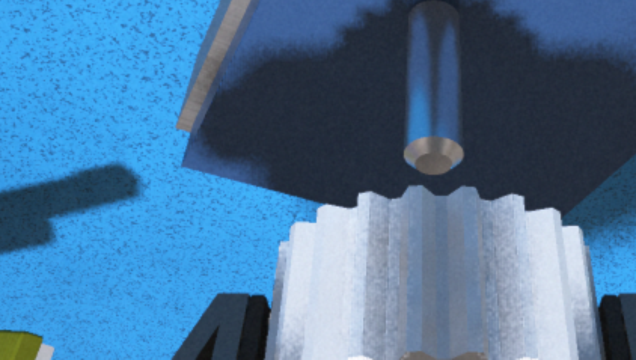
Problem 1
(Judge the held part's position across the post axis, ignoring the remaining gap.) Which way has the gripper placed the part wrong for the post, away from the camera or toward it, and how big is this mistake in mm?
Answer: Toward the camera, 0.7 mm.
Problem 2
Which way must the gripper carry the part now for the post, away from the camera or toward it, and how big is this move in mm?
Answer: Away from the camera, 0.7 mm.
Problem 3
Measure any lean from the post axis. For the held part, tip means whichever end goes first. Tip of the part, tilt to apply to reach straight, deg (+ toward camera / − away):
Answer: -4°
